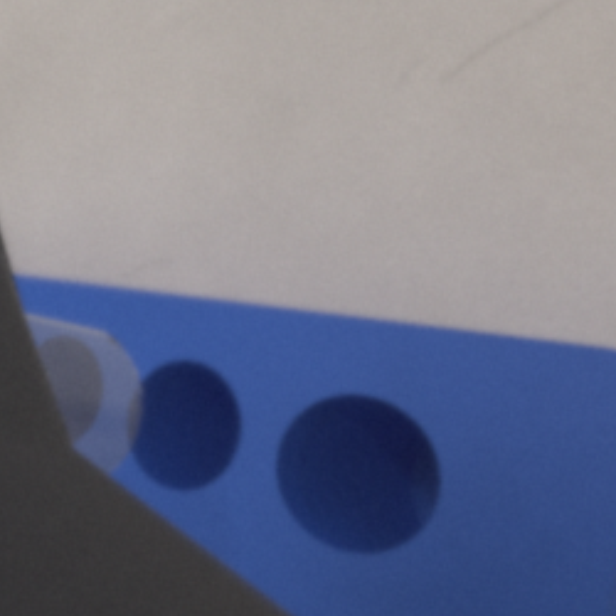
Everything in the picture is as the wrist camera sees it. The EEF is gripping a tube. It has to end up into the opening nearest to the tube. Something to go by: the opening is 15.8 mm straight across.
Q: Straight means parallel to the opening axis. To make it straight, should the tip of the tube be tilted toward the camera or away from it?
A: The tip should be tilted 7.3° away from the camera.
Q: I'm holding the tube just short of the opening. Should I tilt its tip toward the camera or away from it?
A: Away from the camera.
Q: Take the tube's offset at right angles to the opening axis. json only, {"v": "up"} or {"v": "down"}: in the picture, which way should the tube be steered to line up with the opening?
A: {"v": "down"}
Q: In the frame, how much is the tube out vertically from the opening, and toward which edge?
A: 1.7 mm, toward the top edge
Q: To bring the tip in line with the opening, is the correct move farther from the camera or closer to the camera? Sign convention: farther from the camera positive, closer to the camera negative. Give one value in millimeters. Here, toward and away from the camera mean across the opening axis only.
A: 4.4
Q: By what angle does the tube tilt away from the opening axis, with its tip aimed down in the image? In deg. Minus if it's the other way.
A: 1.9
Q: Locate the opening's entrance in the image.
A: [351, 472]
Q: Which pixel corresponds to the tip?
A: [89, 409]
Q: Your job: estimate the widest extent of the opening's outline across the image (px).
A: 169
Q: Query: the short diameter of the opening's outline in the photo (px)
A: 155
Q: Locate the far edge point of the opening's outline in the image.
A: [276, 459]
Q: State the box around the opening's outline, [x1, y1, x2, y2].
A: [276, 394, 440, 554]
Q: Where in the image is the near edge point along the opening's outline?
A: [440, 487]
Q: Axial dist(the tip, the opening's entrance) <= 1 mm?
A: no
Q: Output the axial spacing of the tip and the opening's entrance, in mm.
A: 38.9
